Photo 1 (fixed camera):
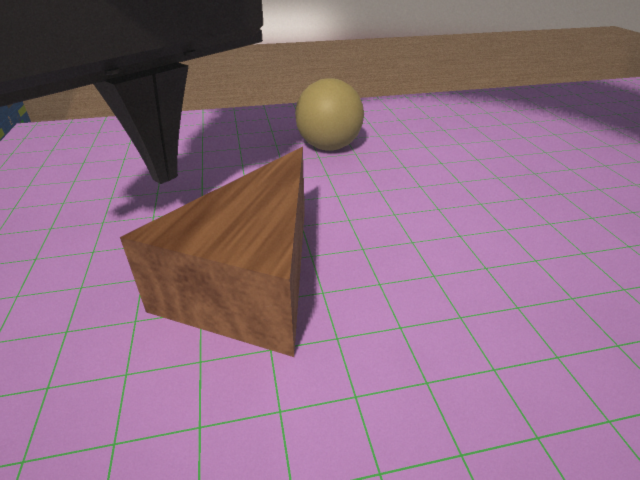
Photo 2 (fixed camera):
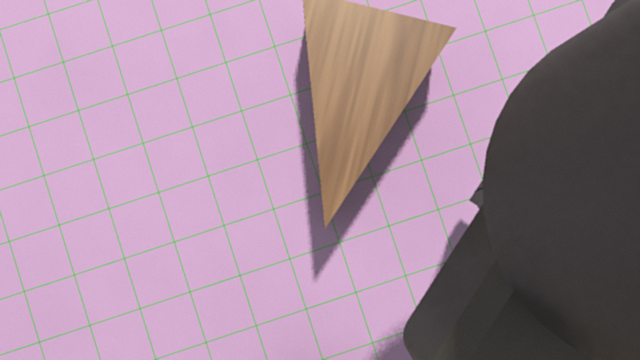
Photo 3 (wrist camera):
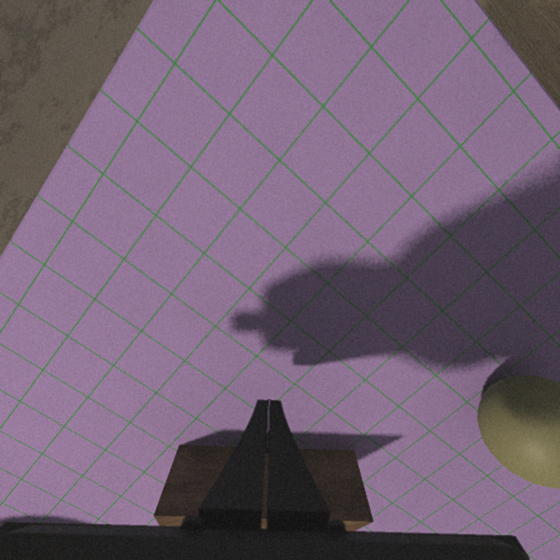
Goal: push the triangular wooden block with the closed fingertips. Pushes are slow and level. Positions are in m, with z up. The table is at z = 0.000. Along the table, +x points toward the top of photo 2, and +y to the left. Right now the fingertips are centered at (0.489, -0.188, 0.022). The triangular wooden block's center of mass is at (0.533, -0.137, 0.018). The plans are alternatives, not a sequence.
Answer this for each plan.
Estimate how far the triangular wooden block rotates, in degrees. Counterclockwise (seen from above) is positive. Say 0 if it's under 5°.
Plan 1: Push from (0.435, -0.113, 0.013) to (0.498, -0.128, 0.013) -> 0
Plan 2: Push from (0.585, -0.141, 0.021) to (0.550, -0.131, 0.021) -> 10
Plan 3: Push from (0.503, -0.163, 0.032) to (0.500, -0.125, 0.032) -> -19
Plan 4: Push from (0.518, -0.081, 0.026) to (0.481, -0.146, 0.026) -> 28
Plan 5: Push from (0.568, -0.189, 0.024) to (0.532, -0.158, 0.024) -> -23
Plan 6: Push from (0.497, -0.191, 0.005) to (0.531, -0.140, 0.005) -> 0
